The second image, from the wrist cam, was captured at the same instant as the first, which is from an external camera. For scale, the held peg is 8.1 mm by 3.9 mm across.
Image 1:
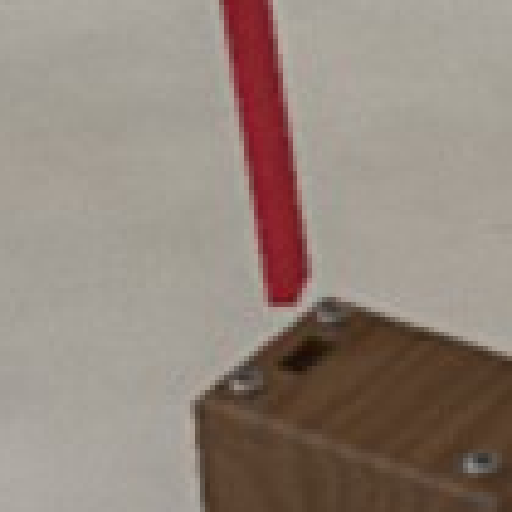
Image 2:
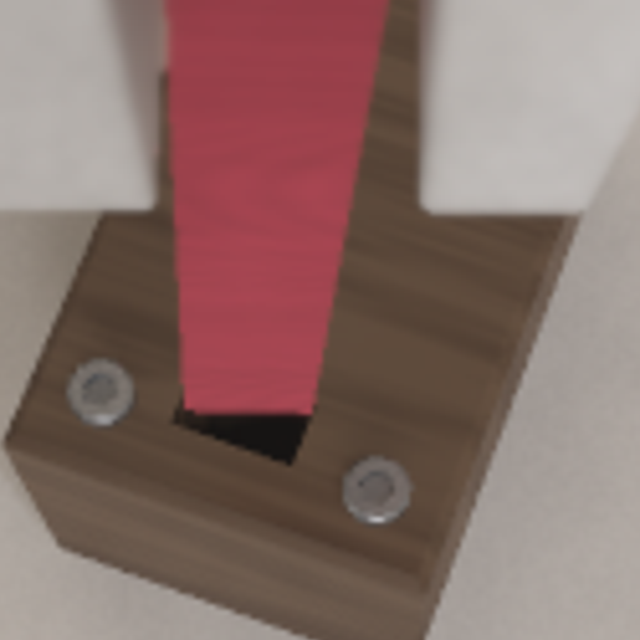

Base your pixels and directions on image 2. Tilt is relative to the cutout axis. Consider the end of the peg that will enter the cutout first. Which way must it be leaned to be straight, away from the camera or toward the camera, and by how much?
Toward the camera, 3°
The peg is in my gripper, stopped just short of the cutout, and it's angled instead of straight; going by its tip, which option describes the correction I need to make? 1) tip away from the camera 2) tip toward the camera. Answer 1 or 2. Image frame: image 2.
2
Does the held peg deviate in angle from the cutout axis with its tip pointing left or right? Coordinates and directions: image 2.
left
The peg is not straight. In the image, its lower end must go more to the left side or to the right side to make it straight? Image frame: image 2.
right
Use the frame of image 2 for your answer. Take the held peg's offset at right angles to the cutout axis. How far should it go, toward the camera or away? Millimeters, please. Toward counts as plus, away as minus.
-1.7 mm
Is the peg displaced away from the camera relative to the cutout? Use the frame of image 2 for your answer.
No
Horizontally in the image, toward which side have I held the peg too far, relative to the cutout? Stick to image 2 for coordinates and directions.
The right.
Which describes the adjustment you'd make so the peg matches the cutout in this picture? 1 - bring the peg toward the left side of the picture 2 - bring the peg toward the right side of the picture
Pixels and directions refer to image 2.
1
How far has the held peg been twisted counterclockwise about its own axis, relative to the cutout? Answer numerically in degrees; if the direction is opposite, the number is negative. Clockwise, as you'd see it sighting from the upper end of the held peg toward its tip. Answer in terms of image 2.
20
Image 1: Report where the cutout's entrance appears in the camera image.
(306, 355)
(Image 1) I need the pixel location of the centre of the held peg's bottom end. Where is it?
(289, 290)
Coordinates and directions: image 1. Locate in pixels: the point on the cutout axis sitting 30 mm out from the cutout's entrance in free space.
(295, 169)
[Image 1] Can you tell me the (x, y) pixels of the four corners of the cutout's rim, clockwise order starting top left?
(273, 365), (311, 335), (339, 344), (301, 375)
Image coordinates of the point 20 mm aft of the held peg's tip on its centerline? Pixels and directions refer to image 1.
(271, 169)
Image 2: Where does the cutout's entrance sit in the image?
(243, 413)
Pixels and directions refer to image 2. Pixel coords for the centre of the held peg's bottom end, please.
(248, 382)
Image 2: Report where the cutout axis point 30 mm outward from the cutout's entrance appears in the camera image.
(215, 241)
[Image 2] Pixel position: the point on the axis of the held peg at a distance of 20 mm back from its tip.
(255, 278)
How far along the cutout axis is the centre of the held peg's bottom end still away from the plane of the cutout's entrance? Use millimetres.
11.1 mm
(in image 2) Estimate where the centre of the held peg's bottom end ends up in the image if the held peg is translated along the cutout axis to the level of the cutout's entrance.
(256, 435)
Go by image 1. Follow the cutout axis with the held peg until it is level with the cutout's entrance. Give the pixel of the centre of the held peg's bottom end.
(294, 357)
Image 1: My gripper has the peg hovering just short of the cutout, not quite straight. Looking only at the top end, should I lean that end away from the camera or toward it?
Away from the camera.
